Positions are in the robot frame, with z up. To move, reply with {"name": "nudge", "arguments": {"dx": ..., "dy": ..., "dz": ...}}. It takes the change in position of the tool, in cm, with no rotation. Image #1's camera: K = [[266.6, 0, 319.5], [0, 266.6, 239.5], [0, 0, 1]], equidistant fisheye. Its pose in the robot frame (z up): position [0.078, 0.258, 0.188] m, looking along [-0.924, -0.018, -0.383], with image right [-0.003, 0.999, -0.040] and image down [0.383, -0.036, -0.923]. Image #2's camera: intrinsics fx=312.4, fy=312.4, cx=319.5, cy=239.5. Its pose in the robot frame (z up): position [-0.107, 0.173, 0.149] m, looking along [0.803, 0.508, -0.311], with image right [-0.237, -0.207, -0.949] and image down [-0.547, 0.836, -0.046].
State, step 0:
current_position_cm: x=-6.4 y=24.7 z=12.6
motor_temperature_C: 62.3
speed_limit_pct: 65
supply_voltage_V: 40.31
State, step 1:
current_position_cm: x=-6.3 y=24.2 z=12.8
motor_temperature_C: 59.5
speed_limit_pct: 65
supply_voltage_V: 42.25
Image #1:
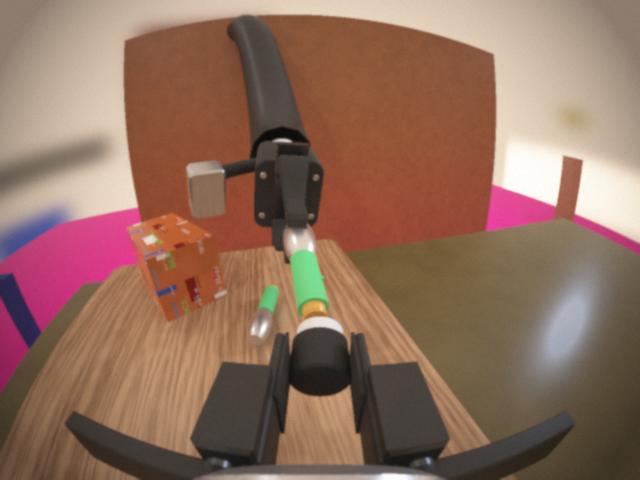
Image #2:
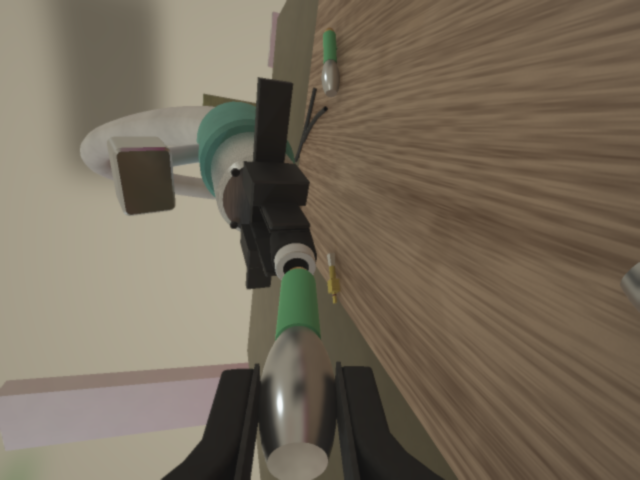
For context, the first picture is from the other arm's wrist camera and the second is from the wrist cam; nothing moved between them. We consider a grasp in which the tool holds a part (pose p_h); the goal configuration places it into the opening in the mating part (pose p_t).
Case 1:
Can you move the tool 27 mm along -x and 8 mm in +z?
{"name": "nudge", "arguments": {"dx": -2.7, "dy": 0.0, "dz": 0.8}}
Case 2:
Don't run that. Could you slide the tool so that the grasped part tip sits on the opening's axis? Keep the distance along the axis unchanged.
{"name": "nudge", "arguments": {"dx": 0.0, "dy": 0.2, "dz": 0.0}}
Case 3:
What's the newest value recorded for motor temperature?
59.5 C
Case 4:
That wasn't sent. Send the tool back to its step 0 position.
{"name": "nudge", "arguments": {"dx": -0.1, "dy": 0.5, "dz": -0.2}}
